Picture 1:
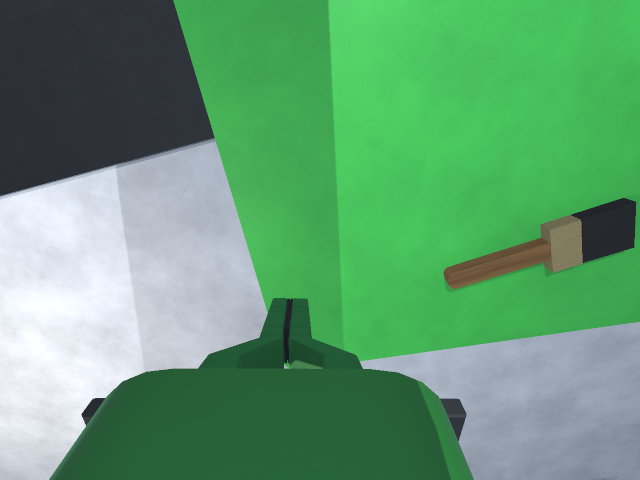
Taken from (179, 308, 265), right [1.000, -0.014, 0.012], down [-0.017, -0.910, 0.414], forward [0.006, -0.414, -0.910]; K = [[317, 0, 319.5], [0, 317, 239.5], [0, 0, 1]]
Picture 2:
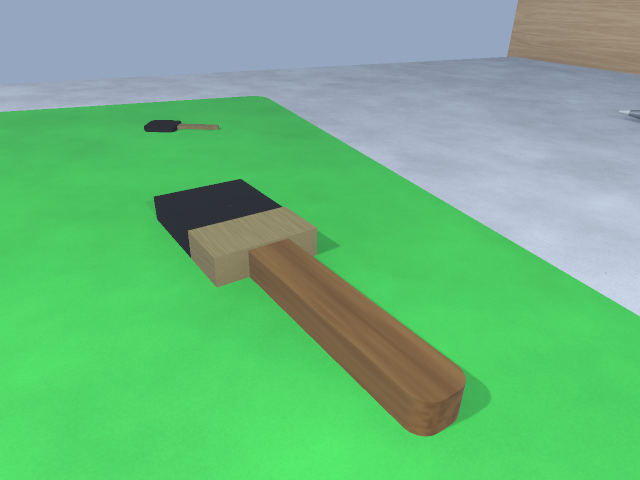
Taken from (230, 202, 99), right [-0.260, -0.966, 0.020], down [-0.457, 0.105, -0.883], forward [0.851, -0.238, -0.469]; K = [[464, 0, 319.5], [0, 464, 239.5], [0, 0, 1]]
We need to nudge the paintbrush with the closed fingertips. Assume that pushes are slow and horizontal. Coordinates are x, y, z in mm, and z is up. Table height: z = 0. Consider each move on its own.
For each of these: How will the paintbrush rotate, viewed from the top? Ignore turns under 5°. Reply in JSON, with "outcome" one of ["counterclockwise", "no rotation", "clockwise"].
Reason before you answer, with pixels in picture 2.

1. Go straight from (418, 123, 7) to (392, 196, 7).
Center of mass: (264, 252)
Path: (372, 211) to (222, 255)
Looking along the push, its line passes 5 mm right of the center of mass.
Pushing on the right turns it counterclockwise.
Answer: {"outcome": "counterclockwise"}

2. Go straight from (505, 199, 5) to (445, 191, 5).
Center of mass: (264, 252)
Path: (202, 167) to (224, 205)
Looking along the push, its line passes 4 mm right of the center of mass.
That leaves almost no lever to turn it.
Answer: {"outcome": "no rotation"}
